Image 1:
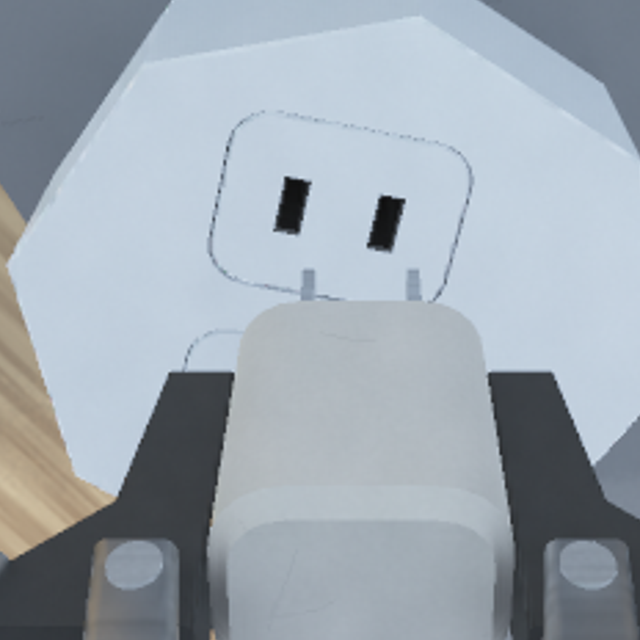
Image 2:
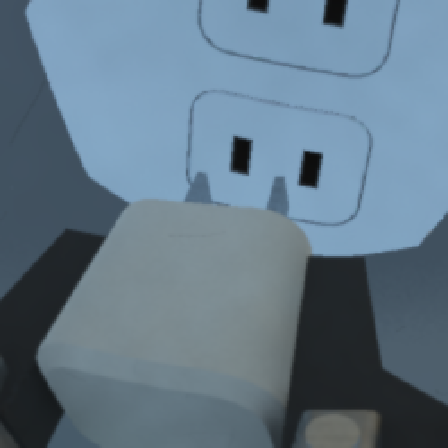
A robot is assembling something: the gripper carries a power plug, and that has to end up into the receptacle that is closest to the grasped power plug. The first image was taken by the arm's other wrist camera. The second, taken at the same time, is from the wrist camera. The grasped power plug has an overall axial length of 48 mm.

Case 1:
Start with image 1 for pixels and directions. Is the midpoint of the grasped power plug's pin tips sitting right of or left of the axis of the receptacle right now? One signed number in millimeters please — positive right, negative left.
+3

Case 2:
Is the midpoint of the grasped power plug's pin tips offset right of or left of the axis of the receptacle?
Right

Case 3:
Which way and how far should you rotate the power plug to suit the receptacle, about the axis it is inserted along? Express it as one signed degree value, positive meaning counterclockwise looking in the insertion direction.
-12°

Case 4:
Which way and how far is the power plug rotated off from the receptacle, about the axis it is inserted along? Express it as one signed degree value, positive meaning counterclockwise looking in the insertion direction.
+12°

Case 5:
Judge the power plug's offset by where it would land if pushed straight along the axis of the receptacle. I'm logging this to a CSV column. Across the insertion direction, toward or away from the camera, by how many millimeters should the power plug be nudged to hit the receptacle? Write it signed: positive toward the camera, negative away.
3

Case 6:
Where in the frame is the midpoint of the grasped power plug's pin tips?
(361, 290)

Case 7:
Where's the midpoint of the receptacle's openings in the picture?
(339, 215)

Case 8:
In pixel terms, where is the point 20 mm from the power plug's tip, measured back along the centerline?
(361, 393)

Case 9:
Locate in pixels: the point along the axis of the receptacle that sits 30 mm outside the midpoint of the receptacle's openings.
(334, 351)

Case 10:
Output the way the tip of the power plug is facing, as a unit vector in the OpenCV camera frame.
[0.00, -0.34, 0.94]

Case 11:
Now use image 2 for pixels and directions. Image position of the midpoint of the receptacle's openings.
(275, 163)

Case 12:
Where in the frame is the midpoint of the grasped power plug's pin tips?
(243, 189)

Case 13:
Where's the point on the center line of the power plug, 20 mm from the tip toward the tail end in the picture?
(215, 268)

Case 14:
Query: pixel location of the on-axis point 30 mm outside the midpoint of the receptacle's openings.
(244, 271)

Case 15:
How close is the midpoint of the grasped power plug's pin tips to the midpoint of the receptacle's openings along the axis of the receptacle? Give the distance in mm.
13 mm

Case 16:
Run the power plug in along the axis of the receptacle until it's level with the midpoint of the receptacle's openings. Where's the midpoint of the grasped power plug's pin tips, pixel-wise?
(257, 148)

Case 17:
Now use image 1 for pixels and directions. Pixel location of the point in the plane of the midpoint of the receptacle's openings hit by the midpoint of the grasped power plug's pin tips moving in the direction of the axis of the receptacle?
(361, 236)
